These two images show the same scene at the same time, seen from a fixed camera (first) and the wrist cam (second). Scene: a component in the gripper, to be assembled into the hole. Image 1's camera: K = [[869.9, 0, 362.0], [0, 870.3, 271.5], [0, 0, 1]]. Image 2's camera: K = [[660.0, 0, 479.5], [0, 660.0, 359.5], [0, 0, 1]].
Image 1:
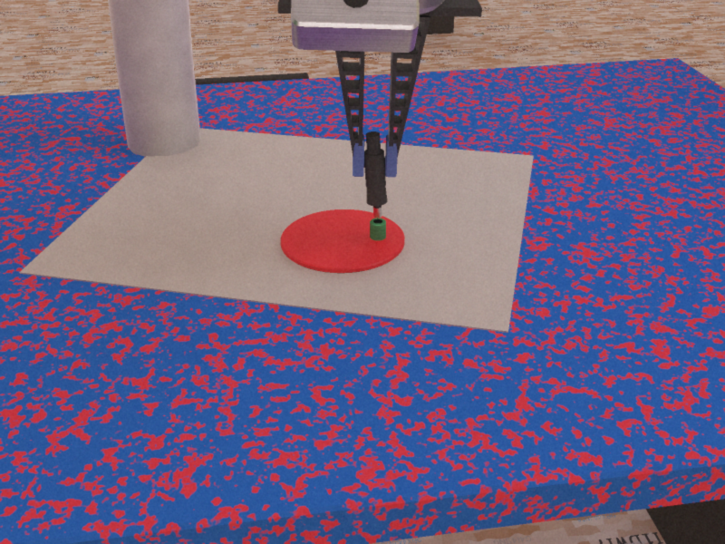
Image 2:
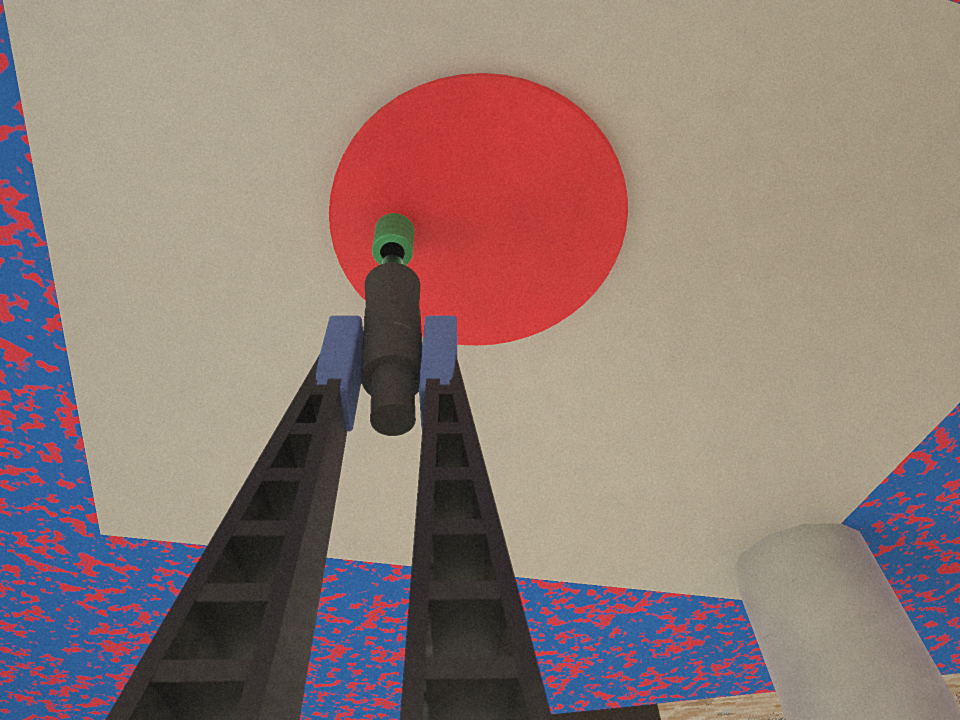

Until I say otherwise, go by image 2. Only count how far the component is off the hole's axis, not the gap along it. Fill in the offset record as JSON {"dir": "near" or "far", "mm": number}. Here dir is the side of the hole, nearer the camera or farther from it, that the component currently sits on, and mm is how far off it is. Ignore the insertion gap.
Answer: {"dir": "far", "mm": 1.3}

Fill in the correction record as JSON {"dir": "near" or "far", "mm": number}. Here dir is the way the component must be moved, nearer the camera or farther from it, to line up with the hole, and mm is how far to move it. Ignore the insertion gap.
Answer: {"dir": "near", "mm": 1.3}

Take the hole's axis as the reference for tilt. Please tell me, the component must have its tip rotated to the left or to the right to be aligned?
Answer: To the right.

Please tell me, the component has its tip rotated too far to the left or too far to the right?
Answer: Too far to the left.

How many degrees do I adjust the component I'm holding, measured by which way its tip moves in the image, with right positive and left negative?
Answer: 3°
